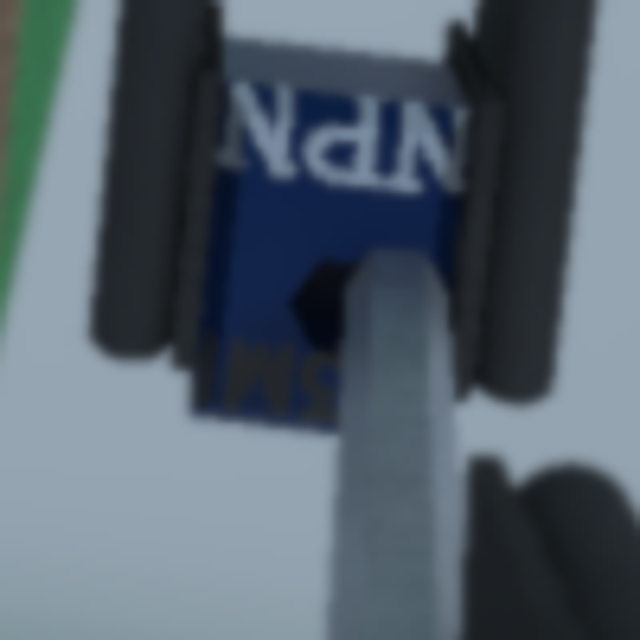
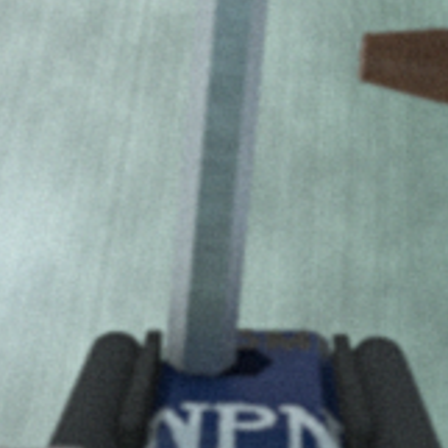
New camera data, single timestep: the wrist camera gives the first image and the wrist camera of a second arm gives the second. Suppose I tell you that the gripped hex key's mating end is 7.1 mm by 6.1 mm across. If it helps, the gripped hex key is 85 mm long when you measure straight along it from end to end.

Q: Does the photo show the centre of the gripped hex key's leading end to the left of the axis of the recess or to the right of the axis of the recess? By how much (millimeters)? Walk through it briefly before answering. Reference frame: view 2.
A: Tip at (198, 364), recess at (236, 361)
Gap along the axis ≈ 0.6 mm
Pushed straight in, it lands at (198, 369)
Its miss has a component of 37.4 px to the left
Scale that way ≈ 9.9 px/mm
Offset = 37.4 / 9.9 = 3.8 mm
Answer: Left, 3.8 mm
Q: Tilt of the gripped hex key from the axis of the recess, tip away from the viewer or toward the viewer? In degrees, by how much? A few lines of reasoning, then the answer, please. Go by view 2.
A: Tip at (198, 364)
30 mm back along its center line: (226, 66)
If it were straight, that would be at (202, 66)
The difference has a component of 1.8 px away from the viewer
At about 1.5 px/mm, that's 1.8 / 1.5 = 1.2 mm
Its back end leans asin(1.2 / 30) = 2° that way, so its tip points toward the viewer
Answer: Toward, 2°
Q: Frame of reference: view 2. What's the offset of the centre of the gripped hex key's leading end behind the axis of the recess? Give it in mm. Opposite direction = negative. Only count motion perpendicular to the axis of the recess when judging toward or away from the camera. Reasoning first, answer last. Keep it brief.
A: View 2: tip at (198, 364), recess at (236, 361)
View 1: tip at (397, 289), recess at (342, 308)
Let g be the gap along the axis, d the offset away from view 2's camera, and s the offset to the right in view 2
s ≈ -3.8 mm
In view 2 it looks -0.3 mm out along the axis: 0.91 g + 0.42 d + 0.01 s = -0.3
In view 1 it looks -0.6 mm out along the axis: 0.31 g + 0.92 d - 0.24 s = -0.6
Solving: g = 0.6 mm, d = -1.8 mm
Answer: -1.8
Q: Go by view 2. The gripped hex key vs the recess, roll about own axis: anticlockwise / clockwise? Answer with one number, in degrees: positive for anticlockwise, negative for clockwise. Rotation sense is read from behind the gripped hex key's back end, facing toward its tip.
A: 4
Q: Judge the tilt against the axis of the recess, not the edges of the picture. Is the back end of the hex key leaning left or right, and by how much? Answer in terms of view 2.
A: Right, 5°
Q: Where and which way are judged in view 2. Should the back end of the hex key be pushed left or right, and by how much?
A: Left, 5°
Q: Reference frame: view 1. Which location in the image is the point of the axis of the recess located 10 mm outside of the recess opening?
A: (351, 354)
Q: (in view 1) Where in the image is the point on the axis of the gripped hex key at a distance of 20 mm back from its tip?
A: (397, 397)
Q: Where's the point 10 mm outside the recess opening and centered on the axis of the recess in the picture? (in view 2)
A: (237, 265)
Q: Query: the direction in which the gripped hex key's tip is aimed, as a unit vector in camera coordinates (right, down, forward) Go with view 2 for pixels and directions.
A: [-0.09, 1.00, 0.03]
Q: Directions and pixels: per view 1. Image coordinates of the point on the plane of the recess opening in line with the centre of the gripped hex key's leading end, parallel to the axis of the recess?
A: (396, 287)
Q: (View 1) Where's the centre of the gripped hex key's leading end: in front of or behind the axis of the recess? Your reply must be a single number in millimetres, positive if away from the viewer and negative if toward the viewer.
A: -0.7
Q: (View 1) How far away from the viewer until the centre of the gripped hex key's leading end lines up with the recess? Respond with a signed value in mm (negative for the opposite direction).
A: 0.7
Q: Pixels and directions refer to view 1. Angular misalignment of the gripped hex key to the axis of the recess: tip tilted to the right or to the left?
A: Right
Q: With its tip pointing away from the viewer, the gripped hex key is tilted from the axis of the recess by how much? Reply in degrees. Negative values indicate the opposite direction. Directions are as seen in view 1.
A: -1
